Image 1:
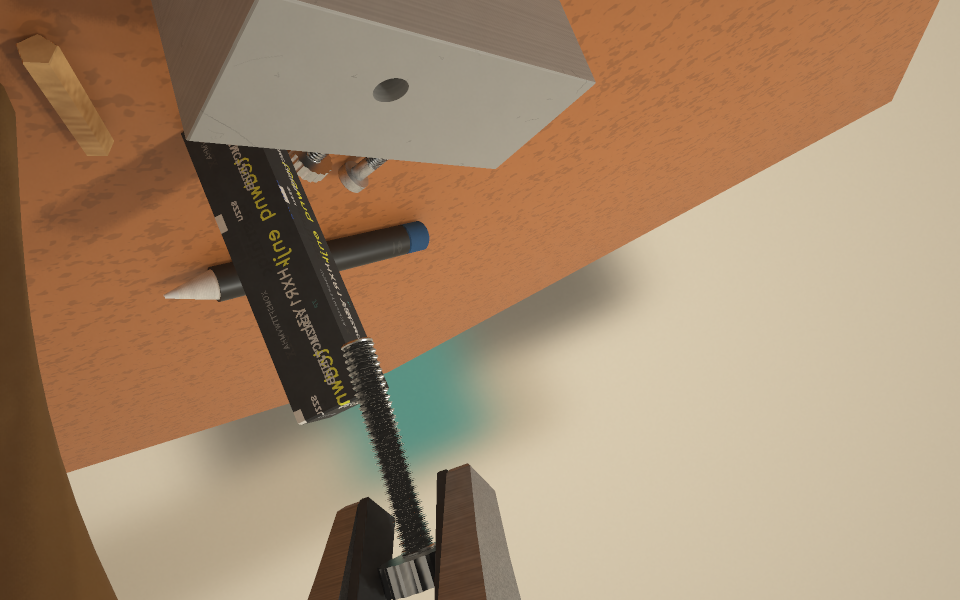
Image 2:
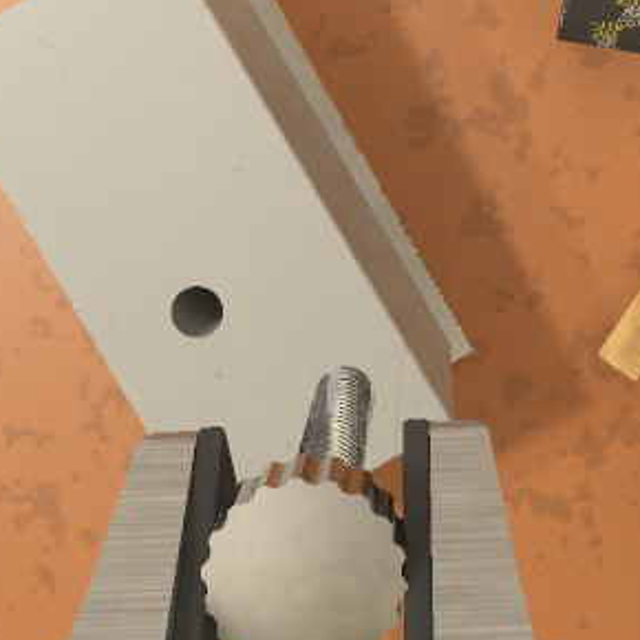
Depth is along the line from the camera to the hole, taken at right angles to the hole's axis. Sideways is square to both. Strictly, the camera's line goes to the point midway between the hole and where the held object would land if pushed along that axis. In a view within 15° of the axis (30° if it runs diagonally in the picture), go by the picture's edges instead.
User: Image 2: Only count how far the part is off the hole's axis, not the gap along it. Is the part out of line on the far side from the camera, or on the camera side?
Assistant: On the camera side, 11.1 mm.
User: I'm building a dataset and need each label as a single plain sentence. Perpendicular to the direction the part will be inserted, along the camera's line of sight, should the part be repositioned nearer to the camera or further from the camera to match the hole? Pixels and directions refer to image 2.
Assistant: It should be repositioned further from the camera.
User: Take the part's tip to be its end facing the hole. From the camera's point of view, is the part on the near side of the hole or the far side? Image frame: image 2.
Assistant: The near side.
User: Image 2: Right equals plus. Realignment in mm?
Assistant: -19.2 mm
